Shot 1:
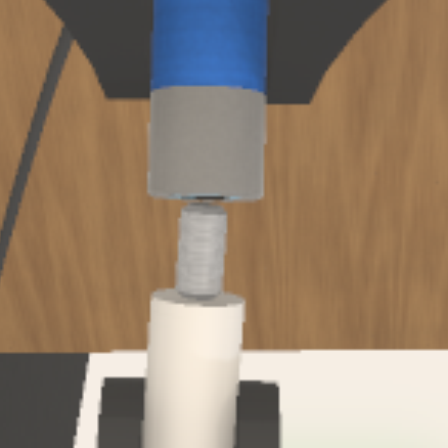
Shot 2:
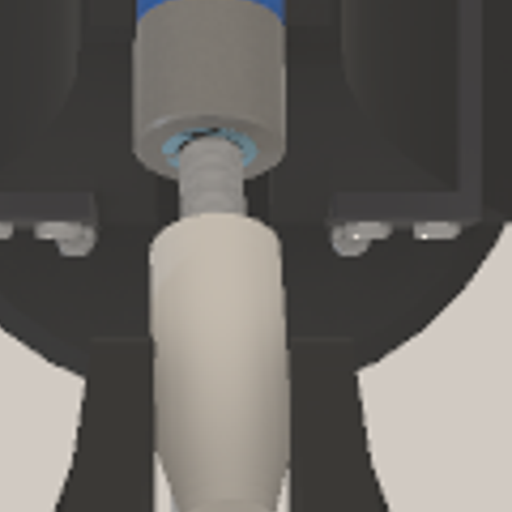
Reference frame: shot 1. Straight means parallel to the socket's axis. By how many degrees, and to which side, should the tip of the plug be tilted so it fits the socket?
2° to the left

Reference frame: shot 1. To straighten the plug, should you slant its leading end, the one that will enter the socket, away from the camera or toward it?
away

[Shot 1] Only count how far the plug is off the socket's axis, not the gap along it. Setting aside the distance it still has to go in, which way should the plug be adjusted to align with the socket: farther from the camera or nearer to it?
Nearer

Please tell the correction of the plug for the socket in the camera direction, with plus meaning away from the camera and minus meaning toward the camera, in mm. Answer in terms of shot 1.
-1.5 mm
